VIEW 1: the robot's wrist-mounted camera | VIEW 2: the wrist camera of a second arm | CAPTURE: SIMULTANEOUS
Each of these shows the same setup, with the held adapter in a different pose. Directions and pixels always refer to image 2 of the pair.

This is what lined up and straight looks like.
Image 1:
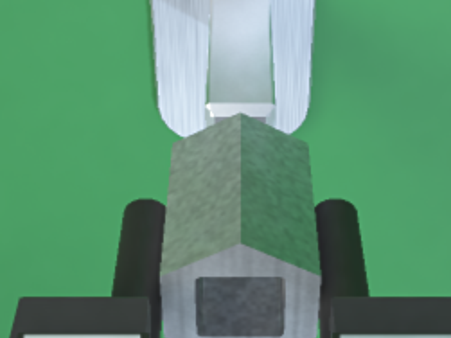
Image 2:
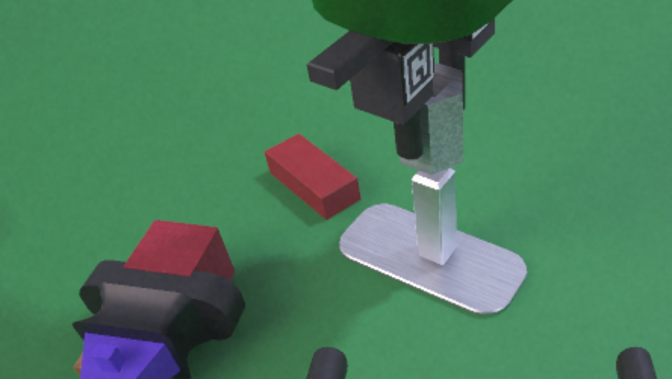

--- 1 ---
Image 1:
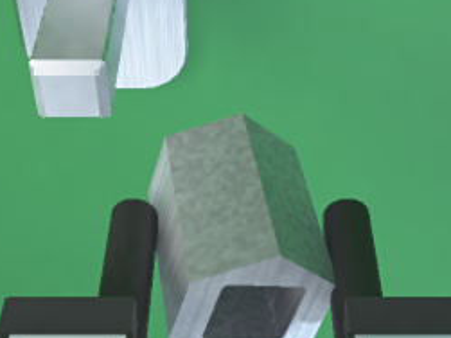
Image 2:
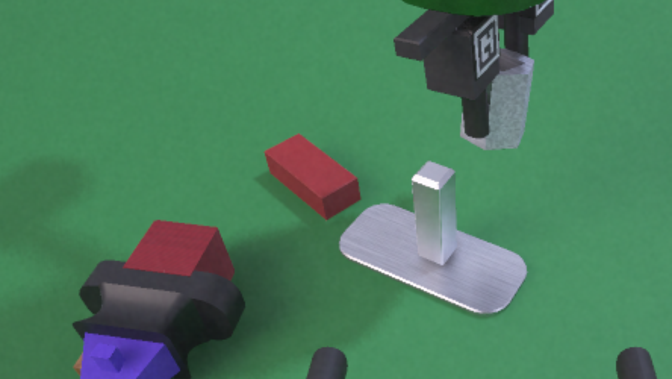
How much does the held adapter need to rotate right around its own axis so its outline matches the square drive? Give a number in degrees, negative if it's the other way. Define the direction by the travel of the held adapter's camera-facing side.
16

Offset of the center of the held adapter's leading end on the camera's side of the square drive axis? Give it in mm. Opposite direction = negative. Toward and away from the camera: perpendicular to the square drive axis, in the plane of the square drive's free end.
-15.9

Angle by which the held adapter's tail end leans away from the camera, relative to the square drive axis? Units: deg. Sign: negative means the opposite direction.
9

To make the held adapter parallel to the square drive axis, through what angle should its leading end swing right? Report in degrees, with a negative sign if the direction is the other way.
5

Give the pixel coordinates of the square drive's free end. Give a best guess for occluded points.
[433, 171]

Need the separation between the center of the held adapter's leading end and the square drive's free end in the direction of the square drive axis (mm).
4.9
